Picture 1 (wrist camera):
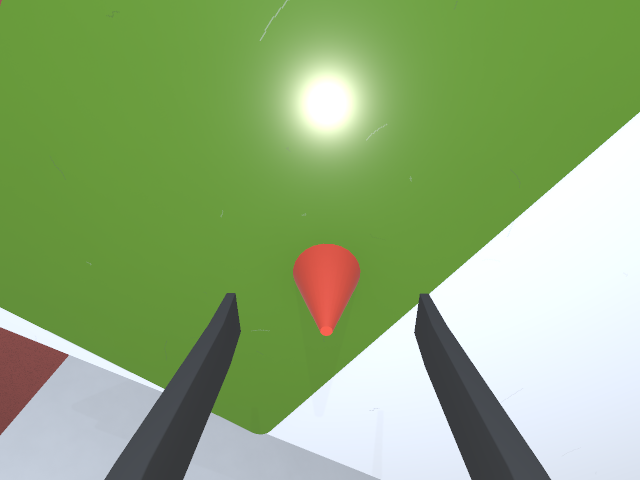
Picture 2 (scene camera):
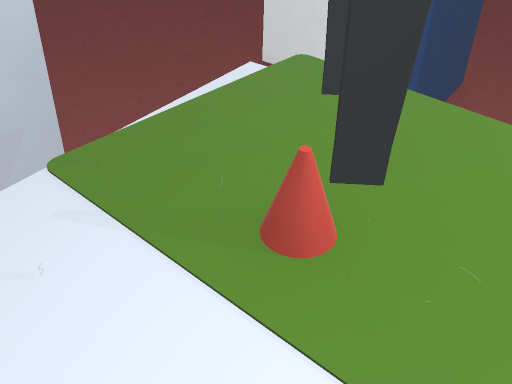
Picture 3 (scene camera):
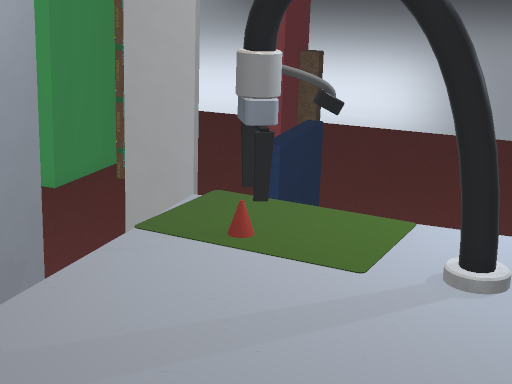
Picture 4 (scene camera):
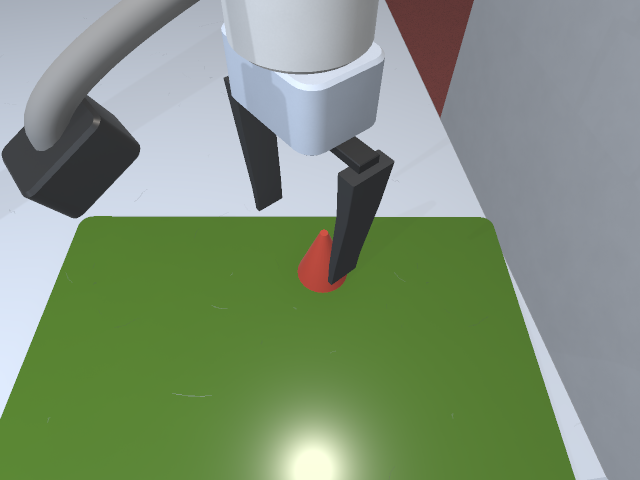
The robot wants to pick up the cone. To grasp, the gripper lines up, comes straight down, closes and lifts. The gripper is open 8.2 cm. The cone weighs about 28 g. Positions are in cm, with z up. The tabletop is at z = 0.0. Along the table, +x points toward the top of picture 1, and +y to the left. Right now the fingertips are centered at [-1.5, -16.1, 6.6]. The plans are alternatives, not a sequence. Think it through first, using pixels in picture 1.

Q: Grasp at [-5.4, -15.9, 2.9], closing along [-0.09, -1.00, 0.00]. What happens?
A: Open fingertips: [254, 320] and [391, 331]
Their height above the table: 2.9 cm
Way in: clear.
The fingers overlap it by 1.3 cm from their tips.
They meet a corner or a slope.
That's too steep for friction to hold.
Answer: It slips out as the fingers close.

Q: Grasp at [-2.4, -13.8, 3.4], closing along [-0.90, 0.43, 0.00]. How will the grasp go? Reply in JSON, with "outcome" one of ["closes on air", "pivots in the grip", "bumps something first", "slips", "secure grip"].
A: Open fingertips: [258, 339] and [316, 227]
Their height above the table: 3.4 cm
Way in: clear.
Between the pads: nothing. They close 0.4 cm to the side of it.
Answer: {"outcome": "closes on air"}

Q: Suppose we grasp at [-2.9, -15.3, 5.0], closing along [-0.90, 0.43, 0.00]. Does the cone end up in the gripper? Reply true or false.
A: Open fingertips: [281, 366] and [348, 253]
Their height above the table: 5.0 cm
Way in: clear.
The fingers overlap it by 0.5 cm from their tips.
Width at the pads: 0.9 cm
Once gripped, the pads press on it about 20° from head-on.
Weight: about 28 g
Center of mass: [326, 287], 0.1 cm horizontally from the middle of where it's gripped
The pads can hold that.
Answer: true

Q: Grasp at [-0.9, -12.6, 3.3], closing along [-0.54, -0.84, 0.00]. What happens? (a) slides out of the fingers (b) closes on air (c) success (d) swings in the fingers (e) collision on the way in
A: Open fingertips: [190, 226] and [325, 299]
Their height above the table: 3.3 cm
Way in: a finger hits the cone at [320, 330].
Answer: e

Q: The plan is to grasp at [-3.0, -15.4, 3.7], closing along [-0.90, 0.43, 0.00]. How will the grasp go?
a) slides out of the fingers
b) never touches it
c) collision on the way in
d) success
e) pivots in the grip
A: Open fingertips: [284, 350] and [347, 241]
Their height above the table: 3.7 cm
Way in: clear.
The fingers overlap it by 1.8 cm from their tips.
Width at the pads: 1.8 cm
Once gripped, the pads press on it about 20° from head-on.
Weight: about 28 g
Center of mass: [326, 287], 0.3 cm horizontally from the middle of where it's gripped
The pads can hold that.
Answer: d

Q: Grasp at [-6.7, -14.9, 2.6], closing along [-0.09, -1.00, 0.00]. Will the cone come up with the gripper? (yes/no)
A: Open fingertips: [240, 333] and [372, 344]
Their height above the table: 2.6 cm
Way in: clear.
Between the pads: nothing. They close 0.8 cm to the side of it.
Answer: no

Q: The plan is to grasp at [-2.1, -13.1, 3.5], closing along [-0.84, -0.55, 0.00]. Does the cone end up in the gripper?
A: Open fingertips: [223, 229] and [313, 335]
Their height above the table: 3.5 cm
Way in: clear.
The fingers overlap it by 1.1 cm from their tips.
They only catch its edge, so the first finger pushes it aside.
Answer: No.
